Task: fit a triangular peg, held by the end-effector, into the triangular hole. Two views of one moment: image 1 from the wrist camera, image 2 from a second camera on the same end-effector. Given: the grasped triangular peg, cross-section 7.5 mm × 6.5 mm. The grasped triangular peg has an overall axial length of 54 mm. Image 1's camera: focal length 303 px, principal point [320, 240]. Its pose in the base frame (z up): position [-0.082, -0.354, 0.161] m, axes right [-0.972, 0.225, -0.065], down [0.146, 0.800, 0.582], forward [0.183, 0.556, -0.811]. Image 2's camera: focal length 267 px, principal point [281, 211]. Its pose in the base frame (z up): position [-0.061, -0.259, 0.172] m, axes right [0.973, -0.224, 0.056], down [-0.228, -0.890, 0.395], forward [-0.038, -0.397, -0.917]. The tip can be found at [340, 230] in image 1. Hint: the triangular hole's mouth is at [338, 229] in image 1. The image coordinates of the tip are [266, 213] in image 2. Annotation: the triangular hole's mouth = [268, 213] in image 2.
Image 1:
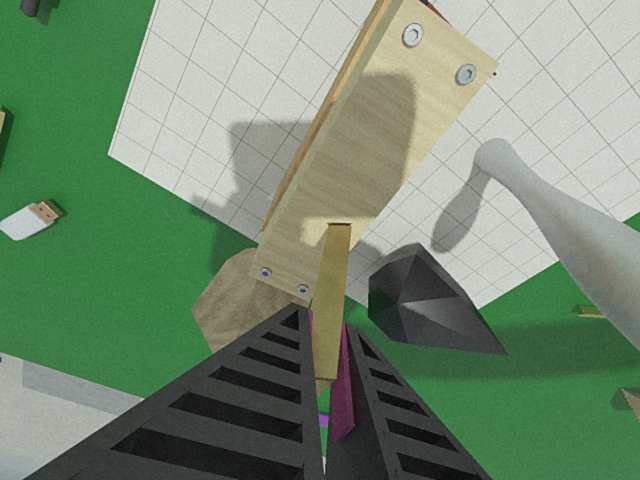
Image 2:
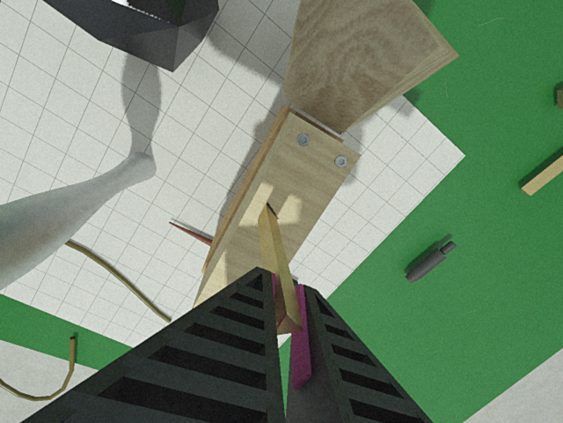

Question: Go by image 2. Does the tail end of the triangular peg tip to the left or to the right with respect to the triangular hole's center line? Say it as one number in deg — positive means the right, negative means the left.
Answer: 4
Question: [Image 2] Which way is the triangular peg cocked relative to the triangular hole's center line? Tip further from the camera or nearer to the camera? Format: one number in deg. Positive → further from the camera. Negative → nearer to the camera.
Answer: -2
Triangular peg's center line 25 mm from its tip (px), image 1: [332, 280]
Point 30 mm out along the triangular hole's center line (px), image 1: [337, 294]
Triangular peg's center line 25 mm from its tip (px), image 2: [273, 249]
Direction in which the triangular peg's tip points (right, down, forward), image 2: [-0.13, -0.42, 0.90]
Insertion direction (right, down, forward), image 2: [-0.06, -0.39, 0.92]
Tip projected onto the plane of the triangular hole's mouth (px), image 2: [266, 213]
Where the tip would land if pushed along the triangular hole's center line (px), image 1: [340, 229]
